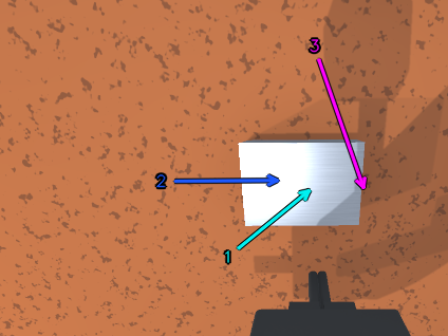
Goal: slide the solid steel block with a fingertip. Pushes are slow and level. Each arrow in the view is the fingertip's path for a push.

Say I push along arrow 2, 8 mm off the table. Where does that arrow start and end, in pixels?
From (175, 181) to (277, 180)

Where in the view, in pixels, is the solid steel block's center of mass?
(301, 181)

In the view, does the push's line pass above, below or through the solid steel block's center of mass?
Through it

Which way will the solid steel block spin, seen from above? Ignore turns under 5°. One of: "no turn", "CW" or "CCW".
no turn
